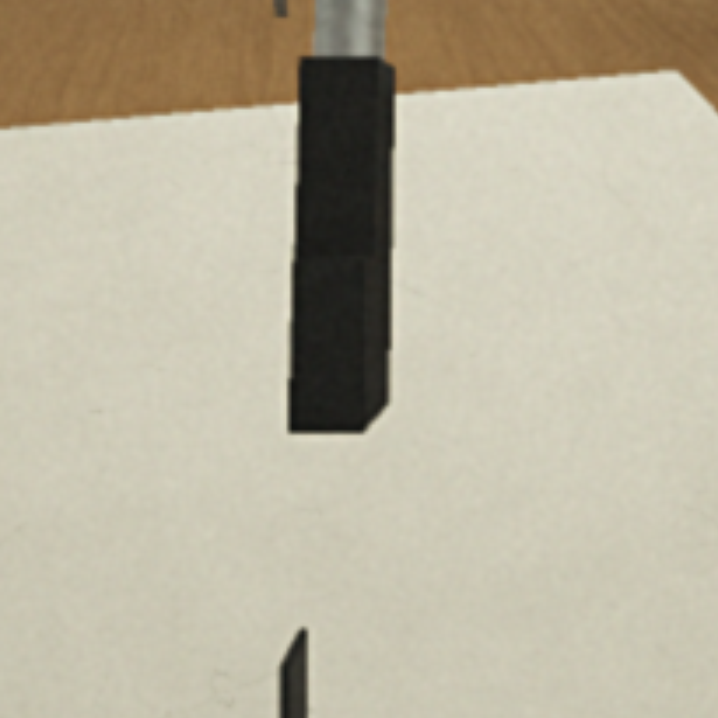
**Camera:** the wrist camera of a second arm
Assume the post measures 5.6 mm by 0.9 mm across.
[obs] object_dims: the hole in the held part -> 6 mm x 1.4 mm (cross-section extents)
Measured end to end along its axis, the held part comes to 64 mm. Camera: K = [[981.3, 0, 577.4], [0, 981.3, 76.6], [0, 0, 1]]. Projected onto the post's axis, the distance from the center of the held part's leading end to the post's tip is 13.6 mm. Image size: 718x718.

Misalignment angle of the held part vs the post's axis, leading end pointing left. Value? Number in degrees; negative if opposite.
1

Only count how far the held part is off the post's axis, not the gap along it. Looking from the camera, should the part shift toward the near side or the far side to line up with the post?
Near side

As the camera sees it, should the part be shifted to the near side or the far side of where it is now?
the near side

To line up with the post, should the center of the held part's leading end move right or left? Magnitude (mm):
Left, 3.6 mm

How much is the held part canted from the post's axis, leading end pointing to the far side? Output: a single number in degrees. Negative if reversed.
-5

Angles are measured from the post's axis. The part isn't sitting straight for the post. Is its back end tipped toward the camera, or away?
Away

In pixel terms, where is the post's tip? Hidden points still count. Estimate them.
(294, 645)

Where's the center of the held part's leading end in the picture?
(341, 420)

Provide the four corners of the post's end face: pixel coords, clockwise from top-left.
(298, 626), (309, 626), (289, 665), (277, 665)

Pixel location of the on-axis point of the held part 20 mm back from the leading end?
(346, 188)

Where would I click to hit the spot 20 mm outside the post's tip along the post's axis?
(295, 380)

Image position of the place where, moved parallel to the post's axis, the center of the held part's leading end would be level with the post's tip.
(340, 578)
